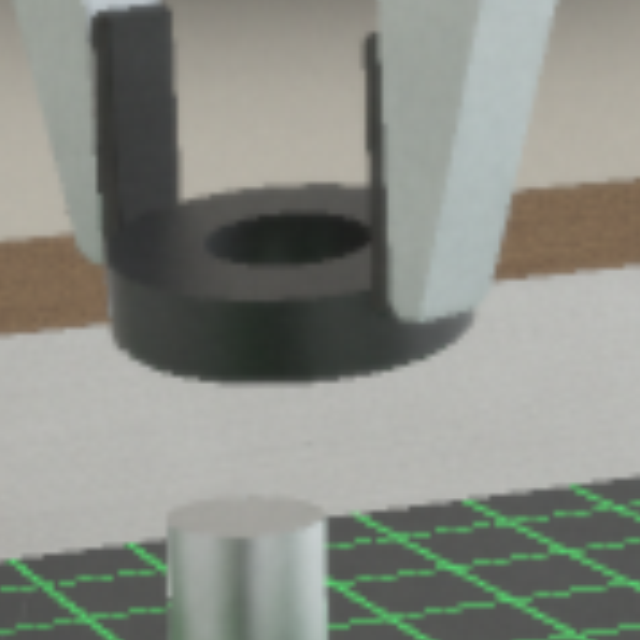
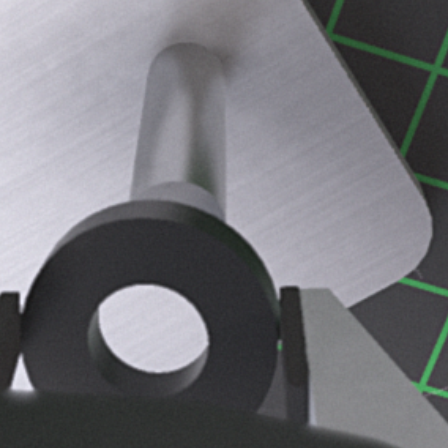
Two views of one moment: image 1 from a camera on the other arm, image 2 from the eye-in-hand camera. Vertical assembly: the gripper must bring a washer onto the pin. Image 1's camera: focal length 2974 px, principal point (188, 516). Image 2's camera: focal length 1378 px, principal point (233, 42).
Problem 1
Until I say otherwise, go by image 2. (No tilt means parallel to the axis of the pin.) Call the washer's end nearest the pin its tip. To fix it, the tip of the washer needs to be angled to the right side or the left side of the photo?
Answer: It needs to be angled to the left side.
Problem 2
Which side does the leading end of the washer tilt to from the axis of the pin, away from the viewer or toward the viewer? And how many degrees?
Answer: Away, 6 degrees
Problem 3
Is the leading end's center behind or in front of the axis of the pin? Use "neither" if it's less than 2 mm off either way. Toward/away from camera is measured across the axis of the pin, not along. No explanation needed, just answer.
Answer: Behind
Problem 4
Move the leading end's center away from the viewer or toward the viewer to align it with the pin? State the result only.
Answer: Toward
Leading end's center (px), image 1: (293, 321)
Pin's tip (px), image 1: (245, 516)
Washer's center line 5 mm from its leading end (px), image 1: (289, 247)
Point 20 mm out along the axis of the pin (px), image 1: (237, 210)
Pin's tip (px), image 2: (175, 227)
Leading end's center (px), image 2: (156, 318)
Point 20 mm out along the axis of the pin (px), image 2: (168, 327)
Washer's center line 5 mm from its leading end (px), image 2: (148, 339)
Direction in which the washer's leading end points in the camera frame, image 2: [0.08, -0.20, 0.98]
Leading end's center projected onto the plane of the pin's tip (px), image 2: (161, 256)
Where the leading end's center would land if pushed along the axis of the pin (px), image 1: (297, 510)
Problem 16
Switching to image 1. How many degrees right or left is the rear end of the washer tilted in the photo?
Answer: 2° left.
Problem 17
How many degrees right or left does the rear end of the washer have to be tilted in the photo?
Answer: 2° right.
